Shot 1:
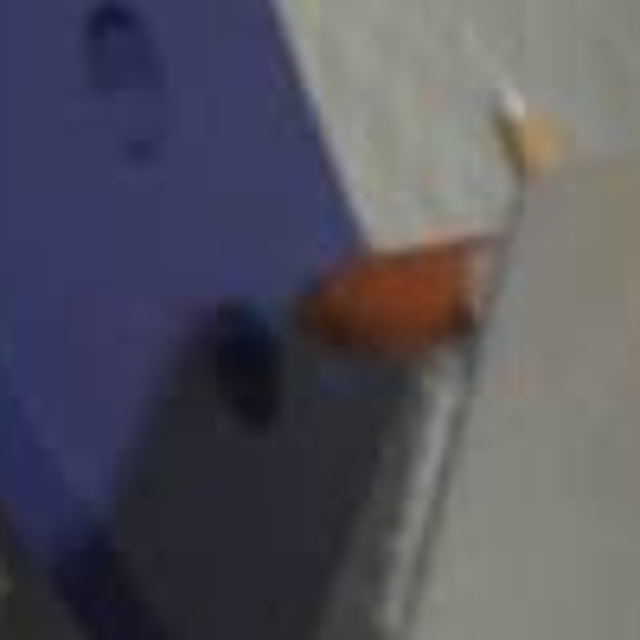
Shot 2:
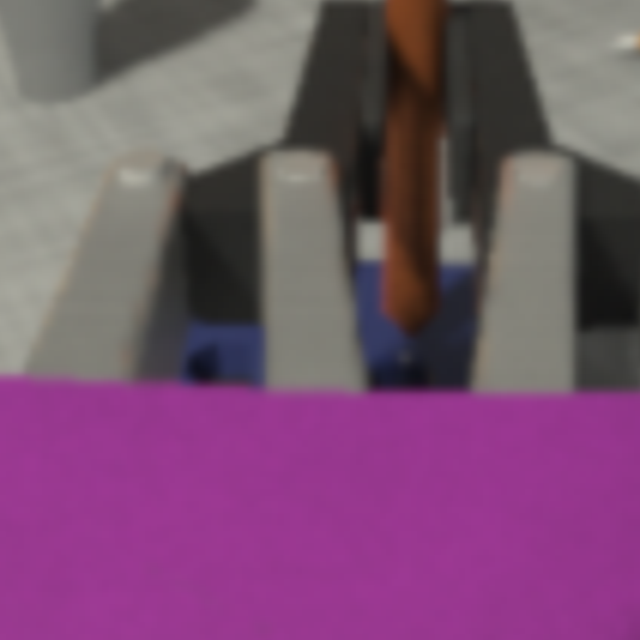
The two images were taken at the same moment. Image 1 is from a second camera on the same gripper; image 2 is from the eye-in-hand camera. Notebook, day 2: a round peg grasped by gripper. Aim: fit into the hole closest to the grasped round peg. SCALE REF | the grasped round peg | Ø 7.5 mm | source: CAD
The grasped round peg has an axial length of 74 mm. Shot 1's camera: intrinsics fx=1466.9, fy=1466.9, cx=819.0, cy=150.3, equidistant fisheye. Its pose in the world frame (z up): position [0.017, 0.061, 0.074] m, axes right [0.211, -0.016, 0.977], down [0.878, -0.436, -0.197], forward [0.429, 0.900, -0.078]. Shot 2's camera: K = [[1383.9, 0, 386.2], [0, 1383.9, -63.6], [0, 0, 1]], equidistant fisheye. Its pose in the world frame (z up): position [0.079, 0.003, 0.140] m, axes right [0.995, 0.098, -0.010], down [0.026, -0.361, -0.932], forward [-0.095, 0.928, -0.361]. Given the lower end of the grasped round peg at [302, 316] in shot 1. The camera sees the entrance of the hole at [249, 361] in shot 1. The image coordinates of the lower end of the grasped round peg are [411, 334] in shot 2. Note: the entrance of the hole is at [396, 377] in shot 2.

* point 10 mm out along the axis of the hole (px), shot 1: [370, 340]
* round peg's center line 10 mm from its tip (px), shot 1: [418, 296]
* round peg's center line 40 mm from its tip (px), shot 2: [416, 73]
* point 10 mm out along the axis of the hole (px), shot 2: [396, 317]
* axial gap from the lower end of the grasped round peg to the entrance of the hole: 1.5 mm
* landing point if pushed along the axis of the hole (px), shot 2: [411, 342]
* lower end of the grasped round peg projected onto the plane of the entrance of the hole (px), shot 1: [285, 319]

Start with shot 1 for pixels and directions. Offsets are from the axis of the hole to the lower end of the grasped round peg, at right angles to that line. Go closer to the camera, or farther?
Closer.

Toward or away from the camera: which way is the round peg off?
Away from the camera

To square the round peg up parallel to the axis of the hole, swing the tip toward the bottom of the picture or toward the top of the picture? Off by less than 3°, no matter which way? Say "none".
none
